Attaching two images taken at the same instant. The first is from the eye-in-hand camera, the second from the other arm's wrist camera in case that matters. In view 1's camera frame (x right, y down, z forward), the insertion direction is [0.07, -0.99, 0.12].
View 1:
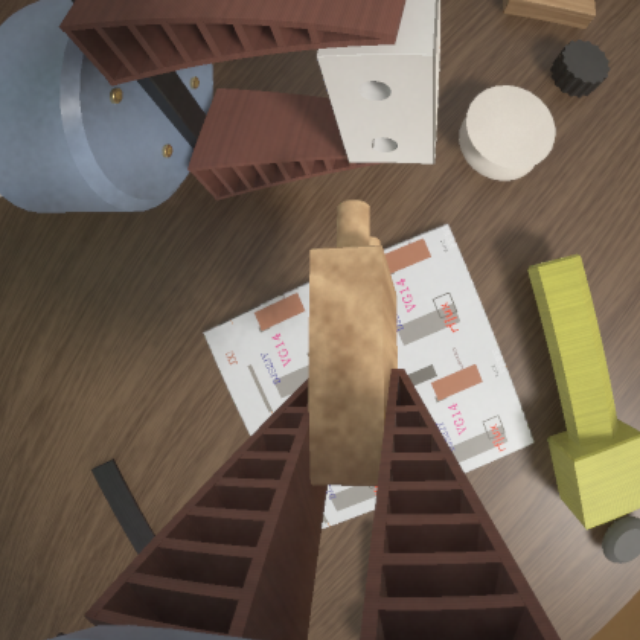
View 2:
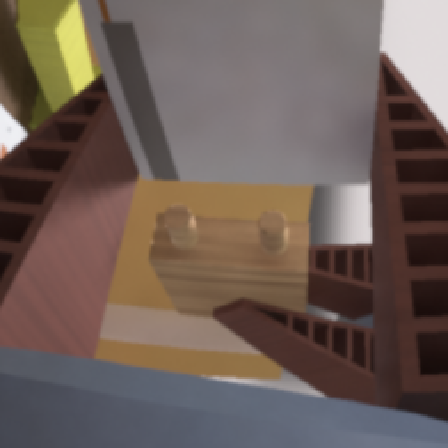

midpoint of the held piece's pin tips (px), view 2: (224,219)
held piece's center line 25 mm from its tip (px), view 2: (232,257)
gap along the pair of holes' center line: 27.9 mm

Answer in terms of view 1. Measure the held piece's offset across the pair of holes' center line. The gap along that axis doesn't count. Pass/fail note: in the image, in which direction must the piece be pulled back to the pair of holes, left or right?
Right
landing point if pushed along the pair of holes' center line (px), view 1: (370,138)
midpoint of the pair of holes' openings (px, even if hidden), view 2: (250,142)
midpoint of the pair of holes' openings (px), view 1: (379,120)
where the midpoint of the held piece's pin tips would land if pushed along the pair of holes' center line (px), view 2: (207,153)
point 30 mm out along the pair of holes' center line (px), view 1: (369,216)
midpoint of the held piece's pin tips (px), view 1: (360,223)

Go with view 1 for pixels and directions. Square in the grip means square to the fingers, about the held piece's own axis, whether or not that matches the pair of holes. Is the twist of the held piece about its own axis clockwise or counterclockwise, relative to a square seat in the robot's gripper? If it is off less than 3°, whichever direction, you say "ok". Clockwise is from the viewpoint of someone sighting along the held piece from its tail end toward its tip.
ok

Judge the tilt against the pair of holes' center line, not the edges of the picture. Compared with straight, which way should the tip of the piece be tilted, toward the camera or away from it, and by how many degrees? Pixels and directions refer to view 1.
Away from the camera, 1.8°
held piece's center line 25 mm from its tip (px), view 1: (360,314)
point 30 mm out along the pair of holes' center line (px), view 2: (261,213)

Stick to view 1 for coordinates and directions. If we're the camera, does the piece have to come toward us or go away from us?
toward us

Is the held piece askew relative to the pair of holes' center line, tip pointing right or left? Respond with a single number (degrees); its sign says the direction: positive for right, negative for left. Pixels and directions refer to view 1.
-4.9

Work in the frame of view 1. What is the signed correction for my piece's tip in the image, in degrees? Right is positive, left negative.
4.9°

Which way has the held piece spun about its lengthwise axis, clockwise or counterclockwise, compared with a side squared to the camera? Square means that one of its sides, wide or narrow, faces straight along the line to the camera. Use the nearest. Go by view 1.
counterclockwise

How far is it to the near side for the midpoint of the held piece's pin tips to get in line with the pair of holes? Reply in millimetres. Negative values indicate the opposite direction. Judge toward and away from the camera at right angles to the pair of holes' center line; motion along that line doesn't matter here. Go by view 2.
-0.9

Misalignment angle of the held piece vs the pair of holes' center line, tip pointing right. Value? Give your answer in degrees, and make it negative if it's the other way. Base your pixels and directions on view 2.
1.2

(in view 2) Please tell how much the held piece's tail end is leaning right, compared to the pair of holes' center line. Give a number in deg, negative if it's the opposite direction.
-1.2
